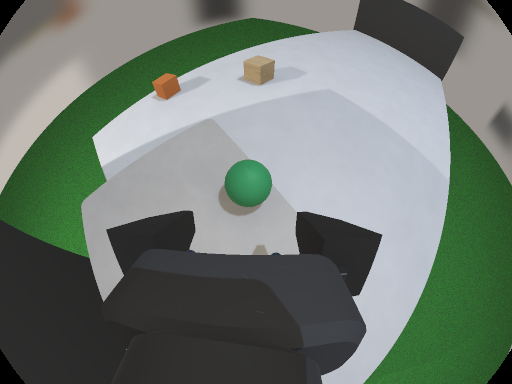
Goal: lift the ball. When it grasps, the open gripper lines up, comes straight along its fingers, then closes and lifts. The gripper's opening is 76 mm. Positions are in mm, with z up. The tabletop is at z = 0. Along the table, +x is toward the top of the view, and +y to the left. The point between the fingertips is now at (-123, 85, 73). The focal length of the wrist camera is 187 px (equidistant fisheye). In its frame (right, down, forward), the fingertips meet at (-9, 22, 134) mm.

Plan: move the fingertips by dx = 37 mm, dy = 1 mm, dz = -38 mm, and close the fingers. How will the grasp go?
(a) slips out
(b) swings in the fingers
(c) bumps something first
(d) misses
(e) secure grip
a

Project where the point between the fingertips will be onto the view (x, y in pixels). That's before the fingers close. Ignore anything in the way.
(246, 198)

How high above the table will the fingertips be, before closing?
35 mm

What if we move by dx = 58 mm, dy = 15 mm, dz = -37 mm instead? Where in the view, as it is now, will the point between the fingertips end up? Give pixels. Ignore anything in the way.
(233, 180)

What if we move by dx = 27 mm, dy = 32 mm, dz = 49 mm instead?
(186, 151)

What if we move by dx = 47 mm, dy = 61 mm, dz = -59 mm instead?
(196, 198)

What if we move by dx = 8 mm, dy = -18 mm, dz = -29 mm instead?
(267, 223)
